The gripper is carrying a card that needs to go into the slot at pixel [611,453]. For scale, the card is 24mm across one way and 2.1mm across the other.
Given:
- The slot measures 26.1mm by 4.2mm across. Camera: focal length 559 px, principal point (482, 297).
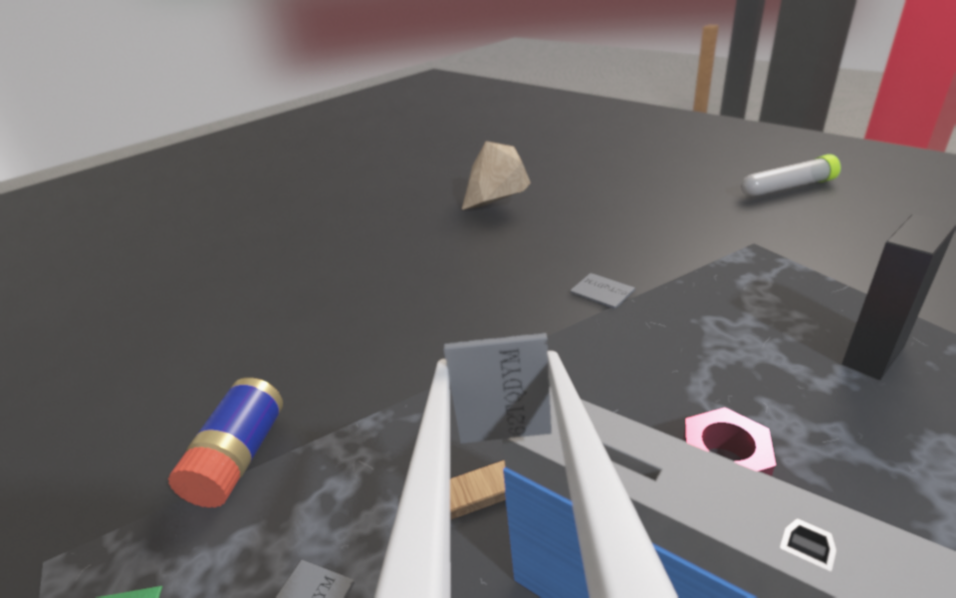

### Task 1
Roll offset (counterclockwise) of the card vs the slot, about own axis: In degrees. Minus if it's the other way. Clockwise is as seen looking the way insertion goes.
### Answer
38
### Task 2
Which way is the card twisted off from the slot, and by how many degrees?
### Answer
Counterclockwise, 38°
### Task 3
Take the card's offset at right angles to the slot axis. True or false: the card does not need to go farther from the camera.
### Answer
False
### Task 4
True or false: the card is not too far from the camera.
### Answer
True
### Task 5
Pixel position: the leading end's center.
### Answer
(506, 436)
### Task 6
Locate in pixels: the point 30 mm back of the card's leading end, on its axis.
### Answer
(495, 347)
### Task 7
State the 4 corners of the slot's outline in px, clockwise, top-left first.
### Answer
(572, 429), (661, 469), (655, 480), (565, 439)
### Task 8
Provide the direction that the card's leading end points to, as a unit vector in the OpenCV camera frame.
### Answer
[0.10, 0.83, 0.55]
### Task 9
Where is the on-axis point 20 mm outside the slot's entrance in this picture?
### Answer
(615, 401)
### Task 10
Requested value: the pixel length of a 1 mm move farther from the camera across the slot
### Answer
3.0
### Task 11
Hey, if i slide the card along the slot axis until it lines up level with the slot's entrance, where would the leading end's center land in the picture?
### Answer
(508, 461)
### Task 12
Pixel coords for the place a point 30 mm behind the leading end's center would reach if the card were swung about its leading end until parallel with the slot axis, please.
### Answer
(497, 348)
